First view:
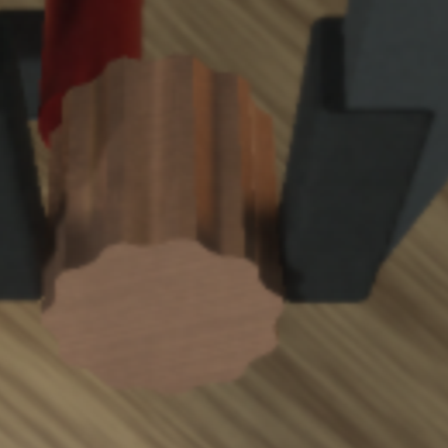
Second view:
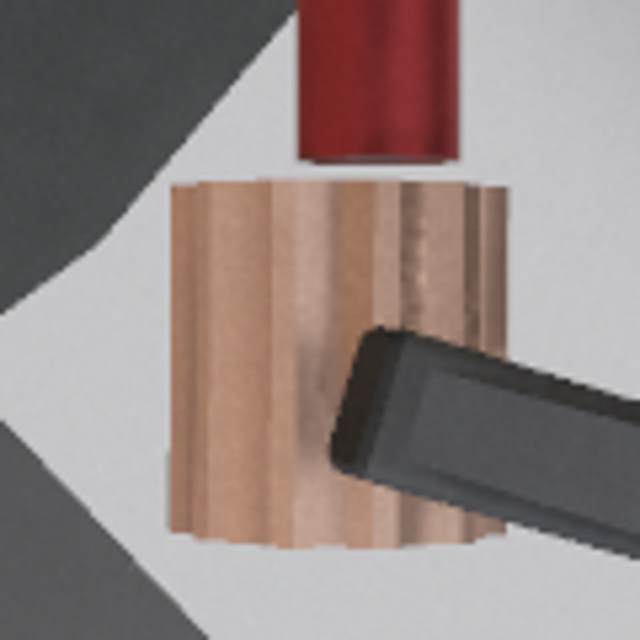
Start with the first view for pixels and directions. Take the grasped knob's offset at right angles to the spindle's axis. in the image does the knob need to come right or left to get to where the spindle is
left
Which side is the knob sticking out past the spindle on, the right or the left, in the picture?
right
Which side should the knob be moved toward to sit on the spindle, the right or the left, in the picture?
left
